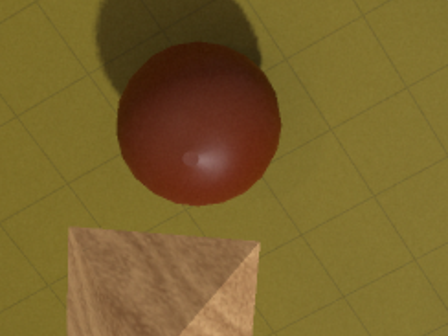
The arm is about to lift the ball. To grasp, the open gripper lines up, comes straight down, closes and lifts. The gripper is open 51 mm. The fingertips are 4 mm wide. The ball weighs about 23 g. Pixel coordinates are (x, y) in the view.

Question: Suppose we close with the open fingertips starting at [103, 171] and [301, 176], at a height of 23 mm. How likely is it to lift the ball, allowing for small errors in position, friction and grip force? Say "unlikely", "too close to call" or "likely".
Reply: too close to call
